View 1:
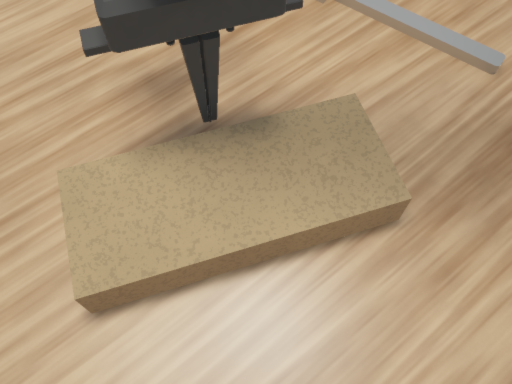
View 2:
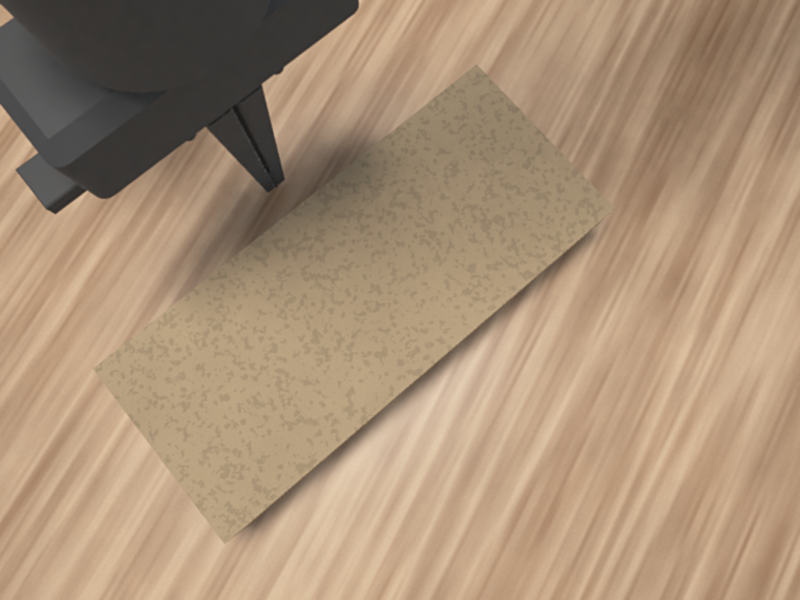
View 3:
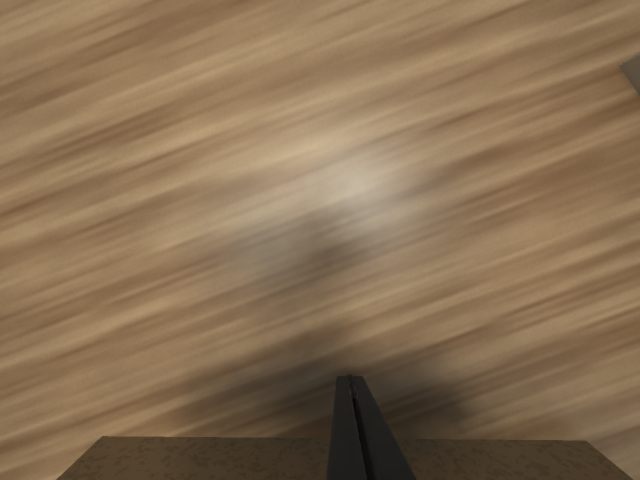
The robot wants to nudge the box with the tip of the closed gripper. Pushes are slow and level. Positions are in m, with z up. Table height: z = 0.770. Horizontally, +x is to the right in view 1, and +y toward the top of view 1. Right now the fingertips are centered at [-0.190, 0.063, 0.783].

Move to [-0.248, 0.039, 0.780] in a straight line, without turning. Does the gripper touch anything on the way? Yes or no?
No
